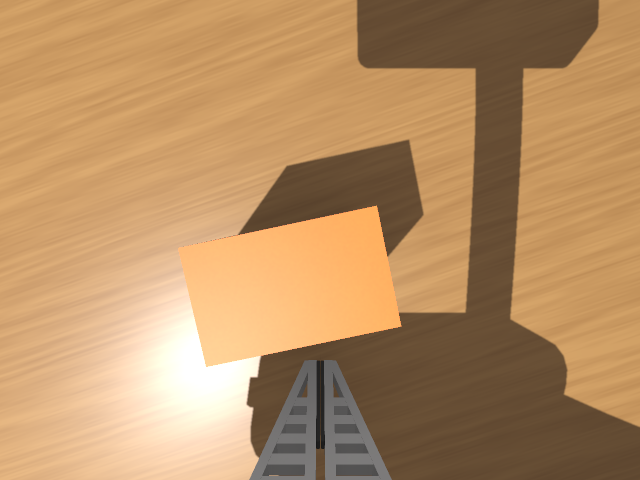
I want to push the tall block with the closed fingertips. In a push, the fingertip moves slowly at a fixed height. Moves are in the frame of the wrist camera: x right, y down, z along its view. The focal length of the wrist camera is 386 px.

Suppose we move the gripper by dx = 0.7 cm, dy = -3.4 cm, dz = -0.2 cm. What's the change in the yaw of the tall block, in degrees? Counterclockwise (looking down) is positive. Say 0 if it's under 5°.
19

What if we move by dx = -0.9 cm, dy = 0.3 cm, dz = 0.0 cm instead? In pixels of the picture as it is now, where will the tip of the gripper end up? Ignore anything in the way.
(296, 372)

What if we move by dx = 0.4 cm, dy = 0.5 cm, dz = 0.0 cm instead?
(330, 378)

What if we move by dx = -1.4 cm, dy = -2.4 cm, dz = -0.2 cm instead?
(281, 298)
